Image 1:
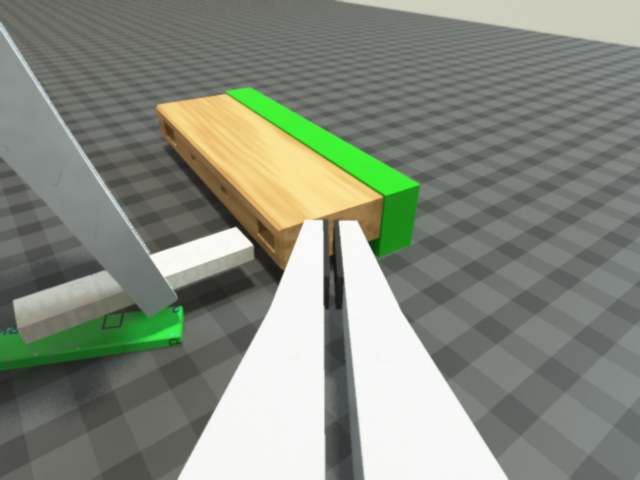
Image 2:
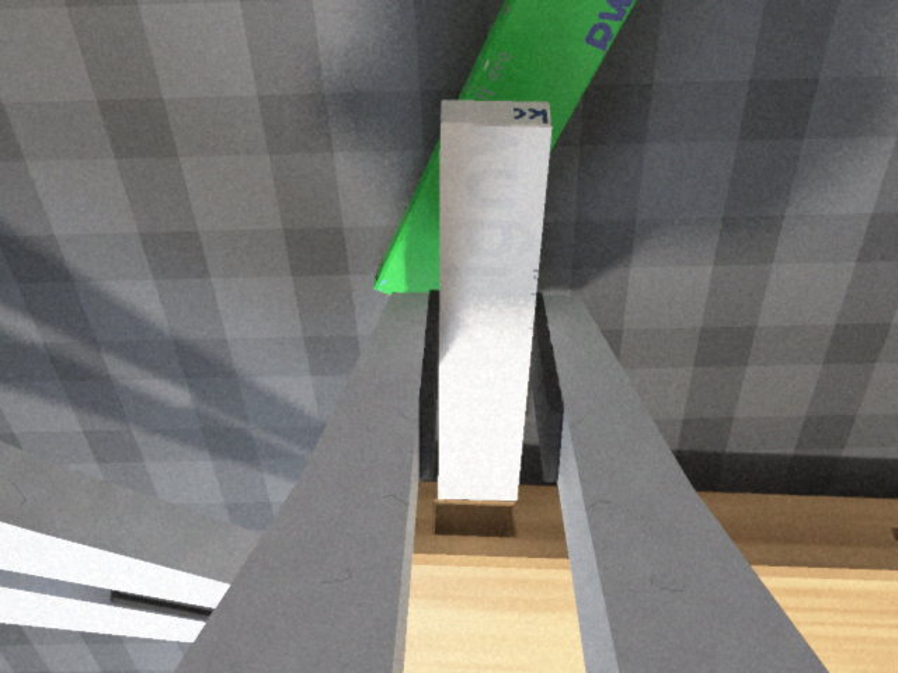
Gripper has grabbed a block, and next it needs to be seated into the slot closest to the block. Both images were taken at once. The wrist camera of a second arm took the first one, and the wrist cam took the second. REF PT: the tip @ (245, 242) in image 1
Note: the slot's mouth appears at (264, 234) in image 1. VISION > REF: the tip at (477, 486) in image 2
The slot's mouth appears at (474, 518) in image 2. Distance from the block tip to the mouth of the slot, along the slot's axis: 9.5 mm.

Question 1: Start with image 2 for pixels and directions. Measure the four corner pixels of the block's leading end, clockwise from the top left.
(439, 471), (515, 473), (516, 501), (438, 499)
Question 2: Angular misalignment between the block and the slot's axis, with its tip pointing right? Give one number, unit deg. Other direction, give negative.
3
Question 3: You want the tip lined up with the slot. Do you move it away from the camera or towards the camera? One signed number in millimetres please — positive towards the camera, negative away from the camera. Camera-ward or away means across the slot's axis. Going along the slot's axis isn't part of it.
1.0
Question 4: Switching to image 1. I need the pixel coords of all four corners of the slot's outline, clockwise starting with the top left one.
(256, 218), (273, 236), (274, 251), (257, 233)
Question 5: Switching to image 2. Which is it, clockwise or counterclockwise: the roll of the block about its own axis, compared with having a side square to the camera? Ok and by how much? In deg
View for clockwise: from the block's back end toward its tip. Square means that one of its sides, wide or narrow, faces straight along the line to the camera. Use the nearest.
counterclockwise, 2°
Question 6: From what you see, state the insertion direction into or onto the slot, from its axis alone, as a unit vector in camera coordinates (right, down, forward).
[-0.05, 0.74, 0.67]
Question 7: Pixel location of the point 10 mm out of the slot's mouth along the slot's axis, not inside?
(477, 488)
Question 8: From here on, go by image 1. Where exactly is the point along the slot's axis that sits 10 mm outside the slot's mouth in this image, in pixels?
(244, 241)
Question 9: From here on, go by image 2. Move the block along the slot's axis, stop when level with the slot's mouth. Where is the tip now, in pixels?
(474, 514)
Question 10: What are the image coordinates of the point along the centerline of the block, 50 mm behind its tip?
(486, 301)
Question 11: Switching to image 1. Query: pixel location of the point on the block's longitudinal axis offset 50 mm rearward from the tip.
(126, 284)
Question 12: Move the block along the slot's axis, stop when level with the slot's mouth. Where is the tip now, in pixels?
(265, 236)
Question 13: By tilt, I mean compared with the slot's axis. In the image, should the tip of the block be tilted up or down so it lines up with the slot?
down
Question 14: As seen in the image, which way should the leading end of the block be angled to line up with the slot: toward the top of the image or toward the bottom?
bottom
